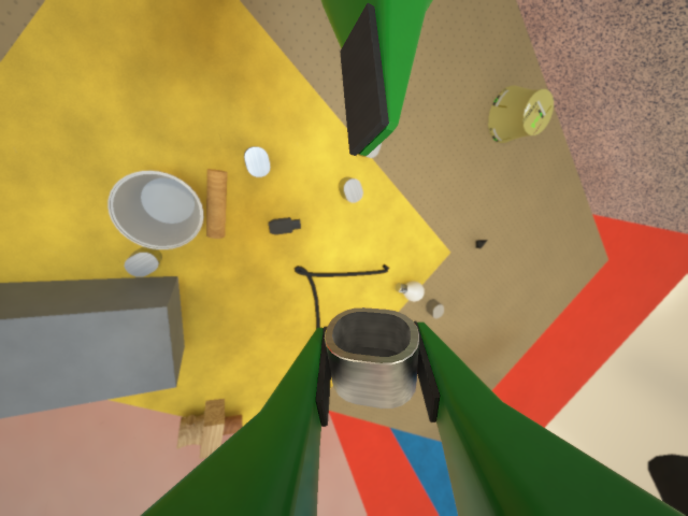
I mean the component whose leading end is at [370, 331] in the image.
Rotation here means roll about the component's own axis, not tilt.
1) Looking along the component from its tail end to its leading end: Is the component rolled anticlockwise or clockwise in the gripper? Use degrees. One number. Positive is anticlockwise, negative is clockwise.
12.2
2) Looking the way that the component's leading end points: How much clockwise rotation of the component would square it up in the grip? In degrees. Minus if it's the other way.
12.2
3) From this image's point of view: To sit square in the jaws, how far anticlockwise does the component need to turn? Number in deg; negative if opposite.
12.2
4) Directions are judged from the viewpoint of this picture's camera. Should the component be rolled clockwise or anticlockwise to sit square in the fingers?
anticlockwise
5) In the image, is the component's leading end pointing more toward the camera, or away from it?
toward
